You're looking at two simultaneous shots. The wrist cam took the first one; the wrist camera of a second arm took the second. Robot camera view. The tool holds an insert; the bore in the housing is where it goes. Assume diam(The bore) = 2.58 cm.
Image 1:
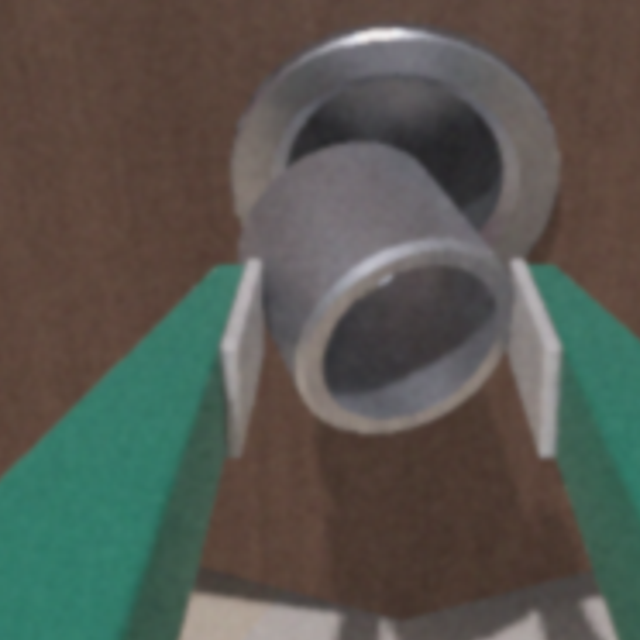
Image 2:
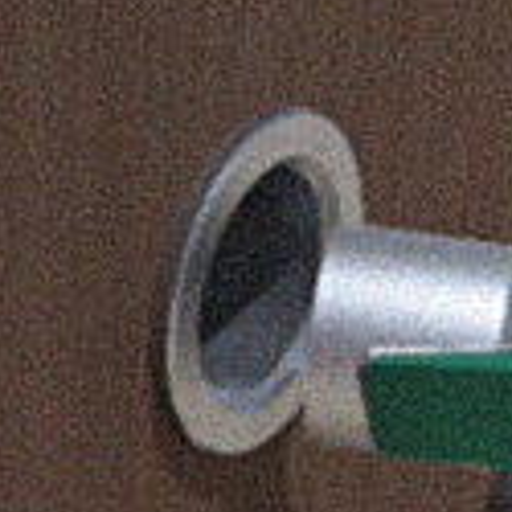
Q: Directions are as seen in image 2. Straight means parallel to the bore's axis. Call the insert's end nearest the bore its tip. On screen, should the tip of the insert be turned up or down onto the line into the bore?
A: up
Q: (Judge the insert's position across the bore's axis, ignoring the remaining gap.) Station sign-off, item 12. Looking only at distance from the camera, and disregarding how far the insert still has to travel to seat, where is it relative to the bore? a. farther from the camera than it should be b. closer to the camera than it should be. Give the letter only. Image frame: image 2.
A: b
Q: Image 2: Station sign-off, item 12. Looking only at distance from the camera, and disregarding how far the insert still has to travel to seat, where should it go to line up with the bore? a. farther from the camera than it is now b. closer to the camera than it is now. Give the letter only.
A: a
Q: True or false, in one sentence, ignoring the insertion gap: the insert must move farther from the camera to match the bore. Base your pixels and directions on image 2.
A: True, it must move farther from the camera.
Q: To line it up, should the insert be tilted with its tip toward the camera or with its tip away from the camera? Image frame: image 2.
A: Tilt it 19° with its tip away from the camera.
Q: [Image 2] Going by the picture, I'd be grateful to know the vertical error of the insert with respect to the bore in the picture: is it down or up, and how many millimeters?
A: Down, 2.9 mm
